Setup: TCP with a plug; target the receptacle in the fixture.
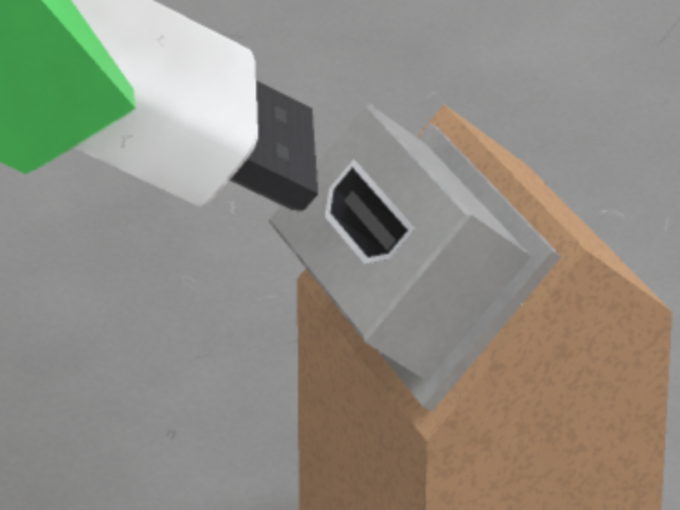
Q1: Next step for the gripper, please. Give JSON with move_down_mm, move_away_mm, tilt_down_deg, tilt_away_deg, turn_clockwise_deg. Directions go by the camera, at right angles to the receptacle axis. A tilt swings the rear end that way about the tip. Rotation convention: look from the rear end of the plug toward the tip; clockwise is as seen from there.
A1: {"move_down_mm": 0.8, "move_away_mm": 0.5, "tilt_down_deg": -7, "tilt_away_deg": -13, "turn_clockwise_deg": -20}
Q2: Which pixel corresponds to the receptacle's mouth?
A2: (364, 216)
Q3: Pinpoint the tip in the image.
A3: (304, 165)
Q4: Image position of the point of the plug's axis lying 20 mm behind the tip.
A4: (134, 82)
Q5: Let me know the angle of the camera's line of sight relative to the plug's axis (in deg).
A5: 67.8°
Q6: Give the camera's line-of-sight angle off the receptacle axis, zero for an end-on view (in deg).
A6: 53.2°
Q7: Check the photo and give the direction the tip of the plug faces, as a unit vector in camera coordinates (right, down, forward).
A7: [0.75, 0.46, 0.48]
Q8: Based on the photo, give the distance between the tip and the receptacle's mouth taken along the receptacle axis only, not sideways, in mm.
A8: 10.4 mm
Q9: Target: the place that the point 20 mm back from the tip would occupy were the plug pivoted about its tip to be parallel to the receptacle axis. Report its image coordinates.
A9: (165, 71)
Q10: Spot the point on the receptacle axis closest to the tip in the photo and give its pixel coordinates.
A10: (296, 171)
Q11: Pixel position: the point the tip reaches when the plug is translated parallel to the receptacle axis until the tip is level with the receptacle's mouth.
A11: (371, 211)
